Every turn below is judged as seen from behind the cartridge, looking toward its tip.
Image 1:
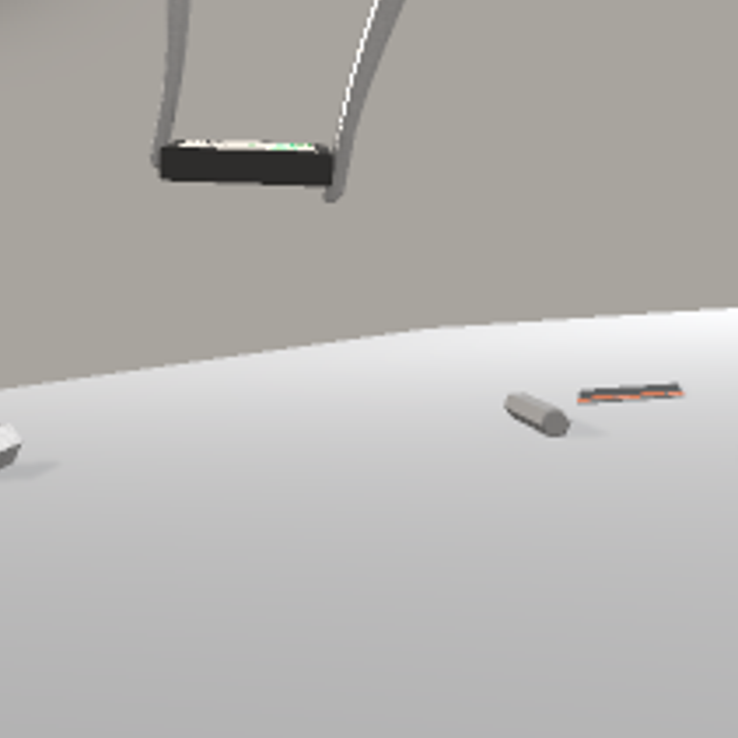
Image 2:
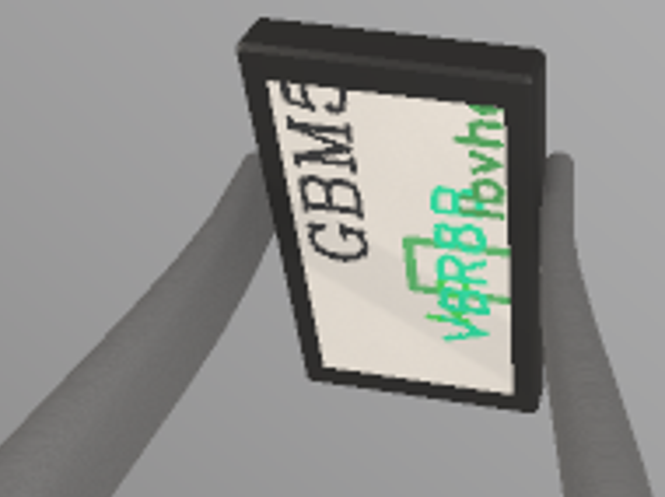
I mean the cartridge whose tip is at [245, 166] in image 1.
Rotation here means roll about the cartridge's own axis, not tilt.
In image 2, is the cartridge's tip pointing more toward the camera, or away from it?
away
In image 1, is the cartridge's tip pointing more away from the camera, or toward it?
toward
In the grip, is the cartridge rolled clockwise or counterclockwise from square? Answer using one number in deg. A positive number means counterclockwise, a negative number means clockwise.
-9
